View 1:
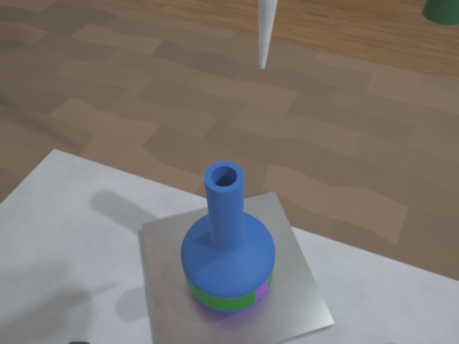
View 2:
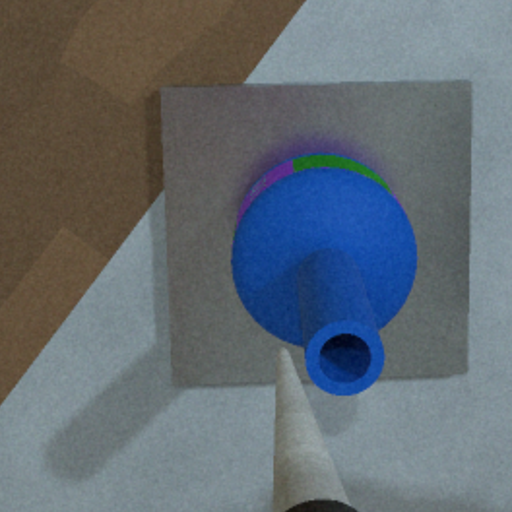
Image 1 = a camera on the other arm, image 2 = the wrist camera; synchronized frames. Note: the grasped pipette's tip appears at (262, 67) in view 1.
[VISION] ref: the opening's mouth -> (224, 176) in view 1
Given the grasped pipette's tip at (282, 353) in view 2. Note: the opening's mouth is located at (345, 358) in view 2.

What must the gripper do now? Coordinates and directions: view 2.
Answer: Tilt the grasped pipette's tail end 3° to the left, pivoting on its tip. Shift the grasped pipette 12.0 mm to the right and 22.4 mm away from the viewer. Then push it straight in.
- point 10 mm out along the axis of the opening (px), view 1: (223, 161)
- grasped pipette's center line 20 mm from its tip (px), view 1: (266, 19)
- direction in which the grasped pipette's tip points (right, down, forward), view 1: [0.00, 0.59, 0.80]
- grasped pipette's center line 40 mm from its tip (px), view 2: (305, 481)
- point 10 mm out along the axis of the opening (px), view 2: (349, 378)
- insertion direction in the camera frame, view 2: [-0.07, -0.16, 0.98]
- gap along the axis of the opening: 43.5 mm
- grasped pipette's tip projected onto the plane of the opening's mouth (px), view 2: (279, 272)
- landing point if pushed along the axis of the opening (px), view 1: (257, 144)
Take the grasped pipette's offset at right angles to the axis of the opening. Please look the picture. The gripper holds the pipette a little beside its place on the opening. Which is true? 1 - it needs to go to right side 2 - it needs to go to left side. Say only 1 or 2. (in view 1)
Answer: 2
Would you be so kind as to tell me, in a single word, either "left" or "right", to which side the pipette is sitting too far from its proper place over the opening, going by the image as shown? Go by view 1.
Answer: right
